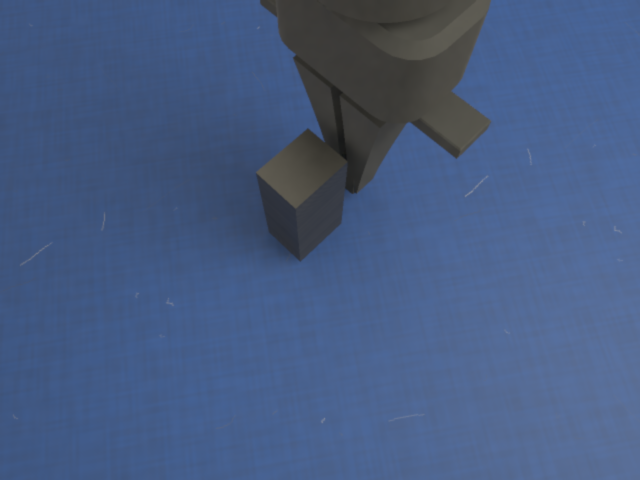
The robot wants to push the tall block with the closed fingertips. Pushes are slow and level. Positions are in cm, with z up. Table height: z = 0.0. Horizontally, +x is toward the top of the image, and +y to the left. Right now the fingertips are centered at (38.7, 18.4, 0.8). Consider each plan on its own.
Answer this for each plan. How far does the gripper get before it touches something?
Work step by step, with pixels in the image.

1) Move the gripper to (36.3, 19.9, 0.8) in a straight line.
Path of the gripper's tip: (353, 177) to (324, 219)
Height above the table: 0.8 cm to 0.8 cm
After 0.9 cm, a finger hits the tall block at (326, 145).
Answer: About 0.9 cm

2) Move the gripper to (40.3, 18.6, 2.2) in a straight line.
Path of the gripper's tip: (353, 177) to (350, 137)
Height above the table: 0.8 cm to 2.2 cm
Nothing is in the way.
Answer: All the way

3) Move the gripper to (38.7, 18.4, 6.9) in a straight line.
Path of the gripper's tip: (353, 177) to (362, 106)
Height above the table: 0.8 cm to 6.9 cm
Nothing is in the way.
Answer: All the way

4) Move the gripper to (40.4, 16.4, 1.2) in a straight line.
Path of the gripper's tip: (353, 177) to (391, 144)
Height above the table: 0.8 cm to 1.2 cm
Nothing is in the way.
Answer: All the way
